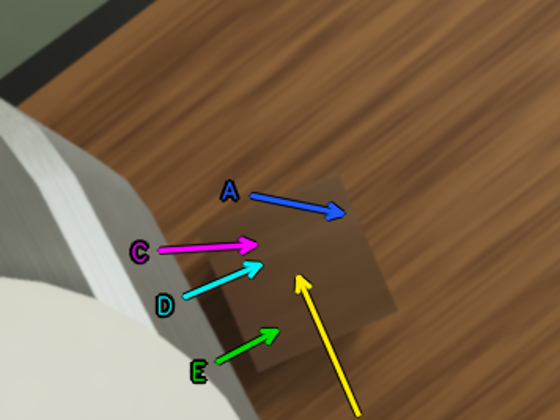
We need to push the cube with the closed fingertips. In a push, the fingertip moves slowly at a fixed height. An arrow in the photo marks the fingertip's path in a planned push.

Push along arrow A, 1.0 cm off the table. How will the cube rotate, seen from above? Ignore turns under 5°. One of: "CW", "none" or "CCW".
CW
